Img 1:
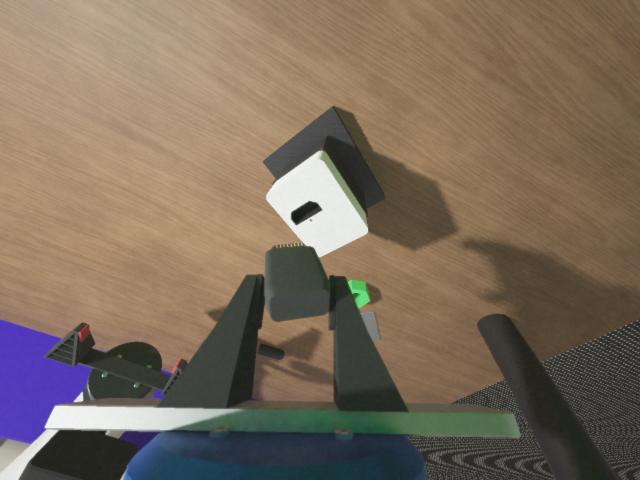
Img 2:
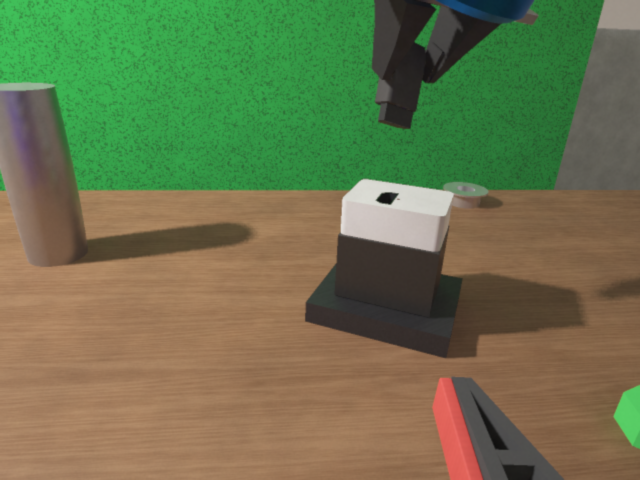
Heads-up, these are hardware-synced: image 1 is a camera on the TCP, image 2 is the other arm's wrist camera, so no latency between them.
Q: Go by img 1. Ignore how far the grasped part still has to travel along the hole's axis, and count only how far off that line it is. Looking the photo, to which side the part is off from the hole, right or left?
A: Left
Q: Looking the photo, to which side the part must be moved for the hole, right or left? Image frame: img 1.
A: Right
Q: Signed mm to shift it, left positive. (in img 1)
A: -2 mm
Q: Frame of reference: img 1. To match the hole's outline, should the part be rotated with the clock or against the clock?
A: against
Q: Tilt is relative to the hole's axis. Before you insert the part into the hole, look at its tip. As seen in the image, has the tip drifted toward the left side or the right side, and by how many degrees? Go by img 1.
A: The left side, 12 degrees
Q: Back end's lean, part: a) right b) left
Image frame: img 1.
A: a
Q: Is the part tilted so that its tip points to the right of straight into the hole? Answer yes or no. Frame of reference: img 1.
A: no
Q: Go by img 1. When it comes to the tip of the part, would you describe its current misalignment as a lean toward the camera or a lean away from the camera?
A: Away
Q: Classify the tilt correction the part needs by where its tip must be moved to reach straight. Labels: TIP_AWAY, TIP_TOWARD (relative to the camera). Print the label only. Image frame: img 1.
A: TIP_TOWARD
